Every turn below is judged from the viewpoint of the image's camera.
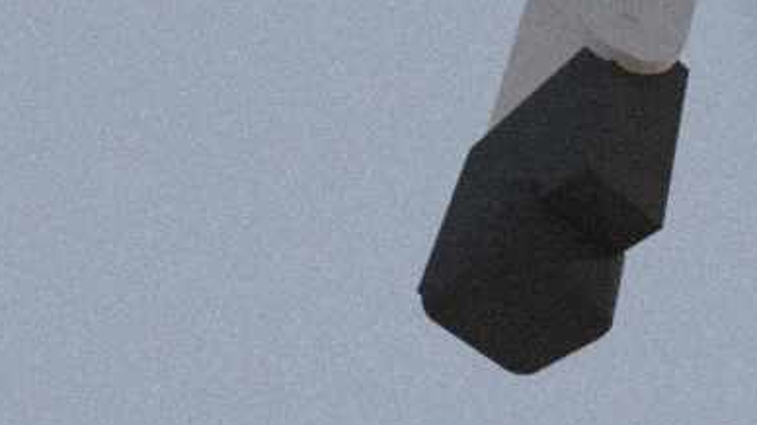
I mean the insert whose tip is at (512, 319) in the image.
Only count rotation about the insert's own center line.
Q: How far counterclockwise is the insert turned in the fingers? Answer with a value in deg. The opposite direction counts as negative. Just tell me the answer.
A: -17
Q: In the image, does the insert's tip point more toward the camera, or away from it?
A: Toward
